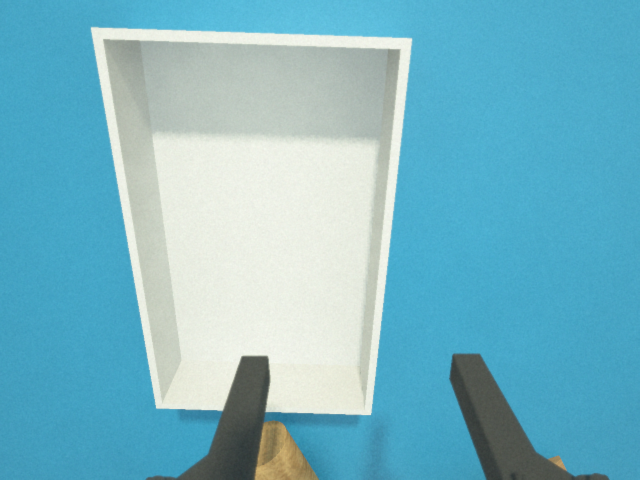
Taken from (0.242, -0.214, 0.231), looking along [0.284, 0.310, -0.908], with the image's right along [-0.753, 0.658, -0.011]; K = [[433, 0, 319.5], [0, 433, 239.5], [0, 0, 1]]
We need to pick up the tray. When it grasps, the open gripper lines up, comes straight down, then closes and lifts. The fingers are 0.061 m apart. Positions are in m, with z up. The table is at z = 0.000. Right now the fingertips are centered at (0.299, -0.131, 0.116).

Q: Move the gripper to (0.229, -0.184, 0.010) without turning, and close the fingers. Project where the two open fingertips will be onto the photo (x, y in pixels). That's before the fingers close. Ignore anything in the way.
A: (322, 73) and (450, 70)

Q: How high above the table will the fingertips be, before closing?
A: 0.010 m

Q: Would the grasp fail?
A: No

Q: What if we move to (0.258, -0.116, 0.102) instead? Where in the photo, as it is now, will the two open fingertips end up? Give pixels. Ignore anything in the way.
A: (387, 306) and (563, 304)

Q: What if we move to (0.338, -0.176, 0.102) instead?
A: (109, 323) and (278, 321)
